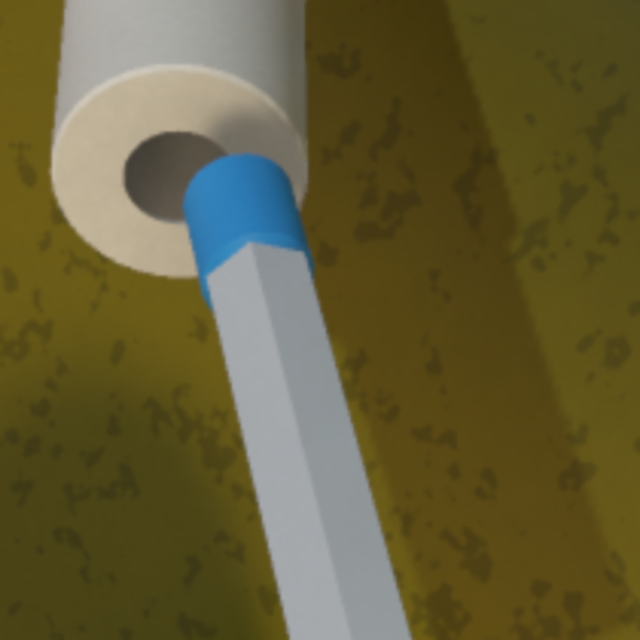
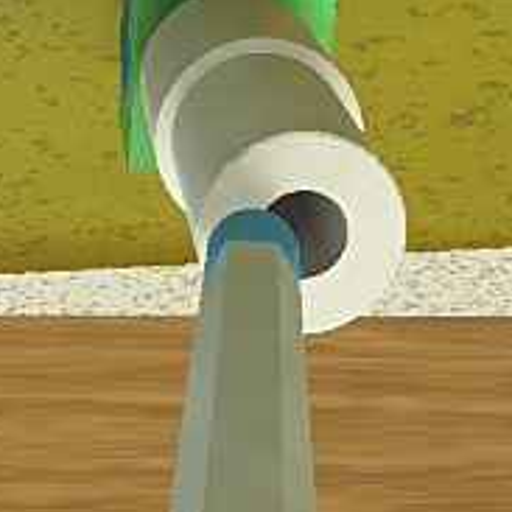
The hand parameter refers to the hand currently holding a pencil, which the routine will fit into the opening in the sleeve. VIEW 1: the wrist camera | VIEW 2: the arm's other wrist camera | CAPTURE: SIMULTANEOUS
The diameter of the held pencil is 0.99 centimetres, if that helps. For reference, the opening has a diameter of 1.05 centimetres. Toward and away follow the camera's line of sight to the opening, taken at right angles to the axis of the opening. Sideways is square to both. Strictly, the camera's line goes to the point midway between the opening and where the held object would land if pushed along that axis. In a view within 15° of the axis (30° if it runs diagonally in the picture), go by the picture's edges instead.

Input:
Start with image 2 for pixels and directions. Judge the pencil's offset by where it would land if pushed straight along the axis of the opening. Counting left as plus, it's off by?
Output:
6 mm

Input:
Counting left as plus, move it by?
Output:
-6 mm

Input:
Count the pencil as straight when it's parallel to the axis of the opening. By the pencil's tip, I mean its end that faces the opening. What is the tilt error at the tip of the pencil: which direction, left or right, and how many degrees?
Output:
Right, 5°

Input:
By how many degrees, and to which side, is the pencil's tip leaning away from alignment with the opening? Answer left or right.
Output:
5 degrees, right

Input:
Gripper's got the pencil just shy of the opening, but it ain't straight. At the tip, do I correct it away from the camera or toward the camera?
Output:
Toward

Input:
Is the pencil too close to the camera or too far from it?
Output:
Too close

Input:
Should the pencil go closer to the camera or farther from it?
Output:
Farther
